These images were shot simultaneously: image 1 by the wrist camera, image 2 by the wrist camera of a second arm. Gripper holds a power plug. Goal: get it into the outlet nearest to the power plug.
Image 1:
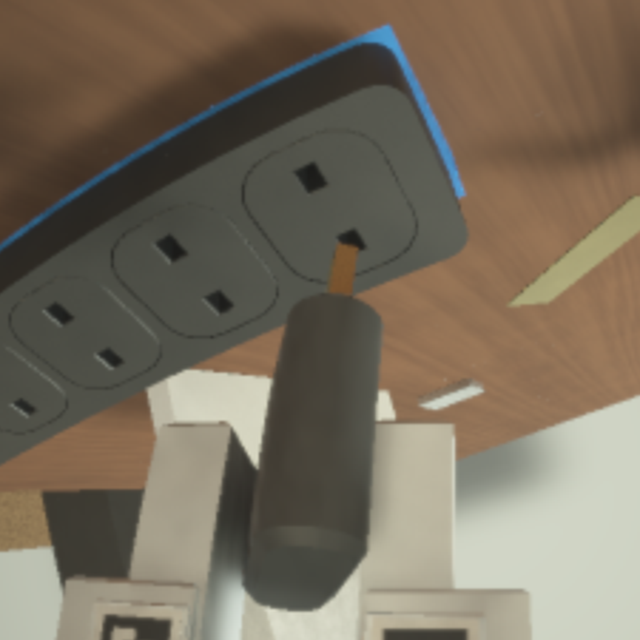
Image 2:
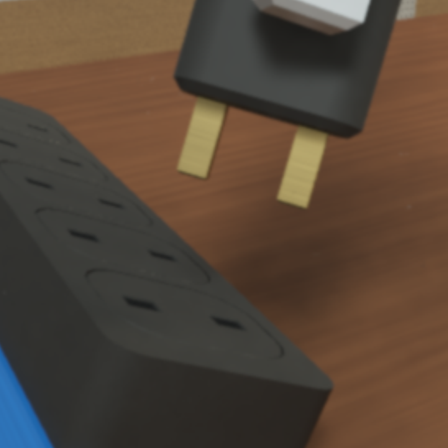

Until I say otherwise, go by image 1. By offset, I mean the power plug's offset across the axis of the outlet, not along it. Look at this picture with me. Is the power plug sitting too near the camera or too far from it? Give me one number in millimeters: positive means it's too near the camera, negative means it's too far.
+1 mm
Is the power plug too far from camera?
No
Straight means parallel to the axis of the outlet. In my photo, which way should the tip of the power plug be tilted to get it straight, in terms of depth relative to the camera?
Away from the camera
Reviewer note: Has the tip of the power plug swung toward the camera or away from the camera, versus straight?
The tip has swung 5° toward the camera.
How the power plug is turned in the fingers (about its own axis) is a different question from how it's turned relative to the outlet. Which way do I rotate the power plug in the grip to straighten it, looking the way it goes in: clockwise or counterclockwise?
counterclockwise
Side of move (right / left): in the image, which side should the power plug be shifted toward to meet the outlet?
Right
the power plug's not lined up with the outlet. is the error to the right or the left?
to the left
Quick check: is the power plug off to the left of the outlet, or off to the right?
It's off to the left.
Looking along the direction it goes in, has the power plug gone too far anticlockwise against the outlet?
No
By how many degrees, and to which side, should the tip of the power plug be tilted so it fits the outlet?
10° to the left
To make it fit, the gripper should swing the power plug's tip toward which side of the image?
Left
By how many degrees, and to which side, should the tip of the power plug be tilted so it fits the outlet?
10° to the left
